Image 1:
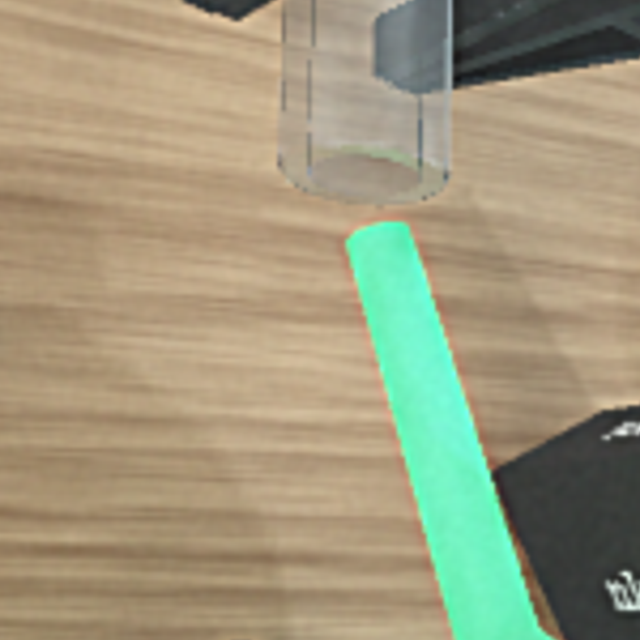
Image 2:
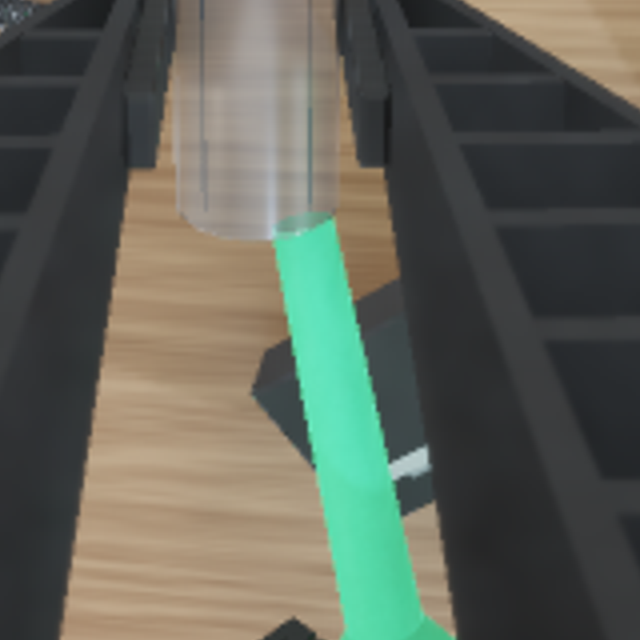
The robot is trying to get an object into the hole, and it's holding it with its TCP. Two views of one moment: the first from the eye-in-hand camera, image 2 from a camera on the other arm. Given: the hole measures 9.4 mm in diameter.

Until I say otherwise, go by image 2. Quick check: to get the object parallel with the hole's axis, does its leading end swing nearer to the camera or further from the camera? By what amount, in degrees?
Nearer, 13°

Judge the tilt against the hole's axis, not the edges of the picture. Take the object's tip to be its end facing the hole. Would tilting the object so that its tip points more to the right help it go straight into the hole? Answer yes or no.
yes

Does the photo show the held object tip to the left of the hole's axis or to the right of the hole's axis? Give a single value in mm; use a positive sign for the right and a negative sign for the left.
4.0

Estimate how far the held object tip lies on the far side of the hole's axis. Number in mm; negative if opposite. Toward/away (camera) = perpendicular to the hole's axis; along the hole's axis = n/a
3.3
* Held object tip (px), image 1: (378, 236)
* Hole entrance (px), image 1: (364, 177)
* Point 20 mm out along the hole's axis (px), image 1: (358, 410)
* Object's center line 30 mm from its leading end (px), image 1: (475, 563)
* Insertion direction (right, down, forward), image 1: [0.00, -0.99, 0.12]
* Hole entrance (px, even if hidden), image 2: (257, 204)
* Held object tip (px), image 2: (301, 221)
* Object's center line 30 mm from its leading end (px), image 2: (369, 548)
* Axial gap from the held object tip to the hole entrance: 3.3 mm
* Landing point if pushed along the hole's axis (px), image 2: (302, 187)
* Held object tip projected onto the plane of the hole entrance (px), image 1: (378, 199)

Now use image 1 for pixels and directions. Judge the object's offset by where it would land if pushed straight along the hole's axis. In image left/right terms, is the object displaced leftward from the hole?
No

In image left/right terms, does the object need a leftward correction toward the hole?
Yes

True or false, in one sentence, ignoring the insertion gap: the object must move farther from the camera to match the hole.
False, it must not move farther from the camera.

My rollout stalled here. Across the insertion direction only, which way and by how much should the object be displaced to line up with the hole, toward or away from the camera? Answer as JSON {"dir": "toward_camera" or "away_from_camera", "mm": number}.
{"dir": "toward_camera", "mm": 5.0}
